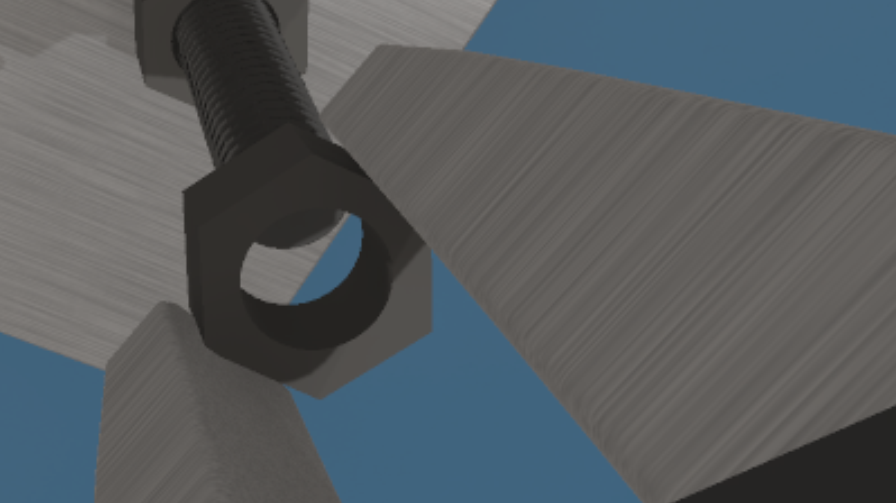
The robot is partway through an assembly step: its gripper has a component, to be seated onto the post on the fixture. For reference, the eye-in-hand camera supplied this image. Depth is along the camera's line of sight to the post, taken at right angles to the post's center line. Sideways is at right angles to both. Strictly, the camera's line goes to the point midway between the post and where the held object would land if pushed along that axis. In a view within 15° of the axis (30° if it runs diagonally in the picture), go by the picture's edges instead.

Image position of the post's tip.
[290, 200]
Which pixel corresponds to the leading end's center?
[291, 238]
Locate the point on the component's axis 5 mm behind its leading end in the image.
[305, 262]
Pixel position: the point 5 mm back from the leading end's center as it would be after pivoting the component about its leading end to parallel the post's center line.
[305, 276]
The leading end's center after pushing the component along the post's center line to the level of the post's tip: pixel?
[272, 189]
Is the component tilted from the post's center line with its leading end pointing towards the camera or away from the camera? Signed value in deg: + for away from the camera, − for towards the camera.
12.3
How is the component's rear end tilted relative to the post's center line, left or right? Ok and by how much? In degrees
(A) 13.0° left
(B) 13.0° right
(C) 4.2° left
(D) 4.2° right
D
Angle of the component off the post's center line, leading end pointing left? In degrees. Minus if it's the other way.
4.2
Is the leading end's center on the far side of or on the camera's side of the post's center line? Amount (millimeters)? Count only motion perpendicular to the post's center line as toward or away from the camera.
1.6 mm to the camera's side
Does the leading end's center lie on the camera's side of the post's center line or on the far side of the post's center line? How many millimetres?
1.6 mm to the camera's side
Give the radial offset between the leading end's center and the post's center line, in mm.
1.9
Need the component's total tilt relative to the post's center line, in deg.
13.0
